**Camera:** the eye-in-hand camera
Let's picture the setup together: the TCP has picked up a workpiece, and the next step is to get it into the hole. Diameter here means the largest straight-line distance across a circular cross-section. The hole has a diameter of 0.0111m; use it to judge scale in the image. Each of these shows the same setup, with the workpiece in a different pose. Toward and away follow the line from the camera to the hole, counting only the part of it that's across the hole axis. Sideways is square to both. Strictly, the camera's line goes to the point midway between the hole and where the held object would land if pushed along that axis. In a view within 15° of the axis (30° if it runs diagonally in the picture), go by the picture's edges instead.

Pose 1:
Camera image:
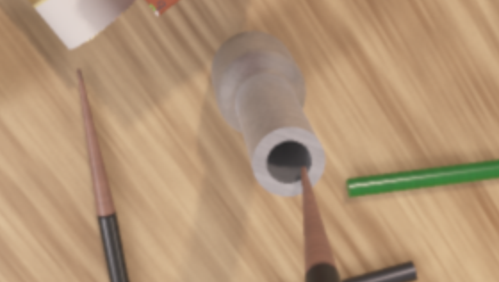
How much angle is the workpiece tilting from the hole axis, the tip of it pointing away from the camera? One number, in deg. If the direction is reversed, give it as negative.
-1
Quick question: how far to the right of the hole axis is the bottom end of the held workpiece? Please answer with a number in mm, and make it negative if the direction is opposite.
2.6
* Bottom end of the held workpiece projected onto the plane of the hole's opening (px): (303, 168)
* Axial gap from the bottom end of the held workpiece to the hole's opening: 0.9 mm

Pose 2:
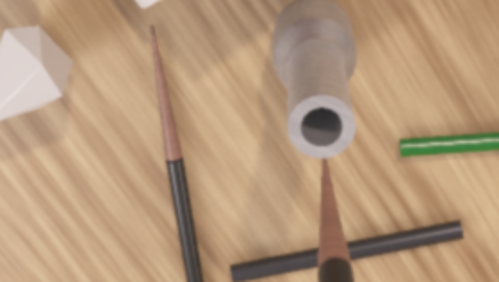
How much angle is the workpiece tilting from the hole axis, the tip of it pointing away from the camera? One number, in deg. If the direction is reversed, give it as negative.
0
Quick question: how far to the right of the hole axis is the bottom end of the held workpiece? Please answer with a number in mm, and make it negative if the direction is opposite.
-0.1
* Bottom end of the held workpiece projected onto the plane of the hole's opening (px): (321, 127)
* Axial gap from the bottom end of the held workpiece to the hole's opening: 20.9 mm

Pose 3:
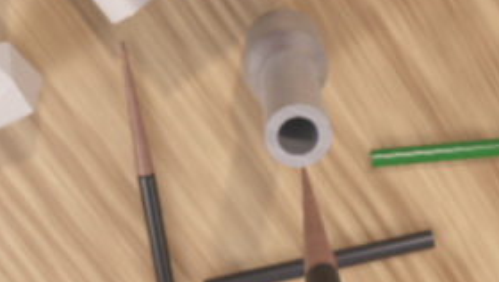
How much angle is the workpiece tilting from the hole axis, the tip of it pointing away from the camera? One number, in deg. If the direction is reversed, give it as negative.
0
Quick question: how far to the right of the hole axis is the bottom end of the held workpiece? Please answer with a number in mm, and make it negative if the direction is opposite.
0.0
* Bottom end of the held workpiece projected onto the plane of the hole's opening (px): (298, 136)
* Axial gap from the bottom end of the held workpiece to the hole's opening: 22.0 mm

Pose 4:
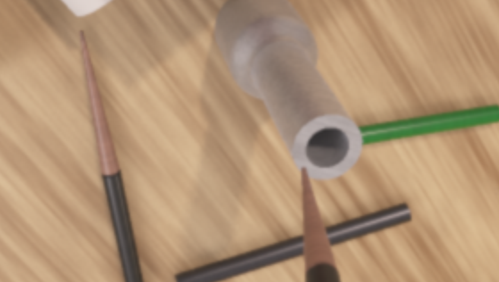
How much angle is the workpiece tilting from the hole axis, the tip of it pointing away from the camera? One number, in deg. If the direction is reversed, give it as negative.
10
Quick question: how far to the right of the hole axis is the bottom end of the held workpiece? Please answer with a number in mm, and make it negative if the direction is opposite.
-7.6
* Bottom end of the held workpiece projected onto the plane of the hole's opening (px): (300, 162)
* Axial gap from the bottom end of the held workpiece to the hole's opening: 3.4 mm

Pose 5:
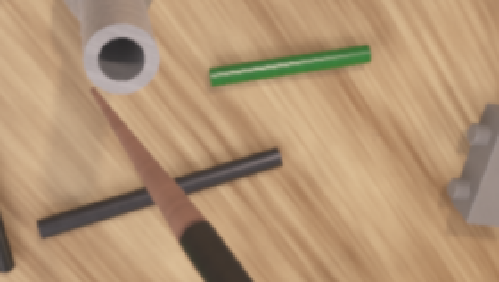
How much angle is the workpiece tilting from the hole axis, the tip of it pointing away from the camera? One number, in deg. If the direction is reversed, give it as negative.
-10
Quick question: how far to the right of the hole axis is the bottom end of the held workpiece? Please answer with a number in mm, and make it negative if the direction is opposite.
-7.1
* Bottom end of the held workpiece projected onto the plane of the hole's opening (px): (89, 54)
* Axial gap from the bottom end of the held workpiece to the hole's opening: 20.7 mm

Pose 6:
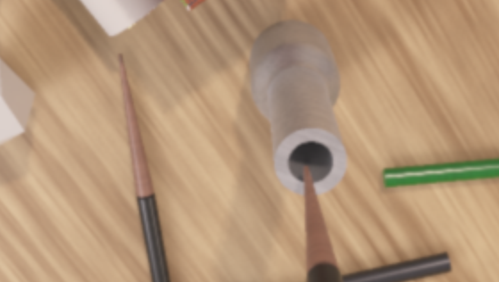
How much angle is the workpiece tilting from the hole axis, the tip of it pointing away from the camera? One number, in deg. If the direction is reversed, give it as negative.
0
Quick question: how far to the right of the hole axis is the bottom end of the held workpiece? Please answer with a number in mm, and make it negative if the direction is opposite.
-1.4
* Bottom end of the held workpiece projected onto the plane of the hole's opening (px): (305, 164)
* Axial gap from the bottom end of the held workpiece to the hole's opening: 2.2 mm

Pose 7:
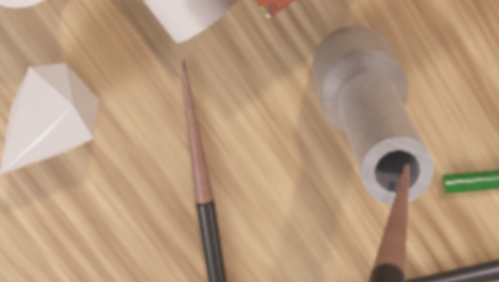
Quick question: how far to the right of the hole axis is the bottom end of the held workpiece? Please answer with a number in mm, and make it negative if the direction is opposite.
2.6
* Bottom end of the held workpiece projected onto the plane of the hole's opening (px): (405, 162)
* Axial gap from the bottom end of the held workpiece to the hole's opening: 2.4 mm

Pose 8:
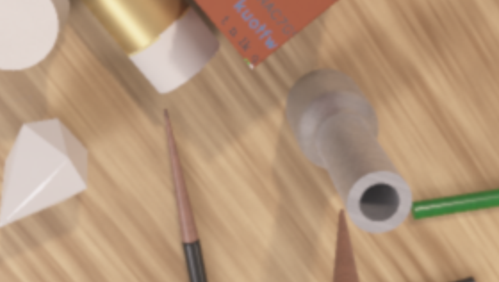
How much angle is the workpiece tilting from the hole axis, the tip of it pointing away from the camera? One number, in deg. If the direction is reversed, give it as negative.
8
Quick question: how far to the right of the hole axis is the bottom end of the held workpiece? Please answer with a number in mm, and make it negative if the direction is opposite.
-9.5
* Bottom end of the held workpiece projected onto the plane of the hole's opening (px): (330, 186)
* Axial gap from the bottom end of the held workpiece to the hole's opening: 16.1 mm
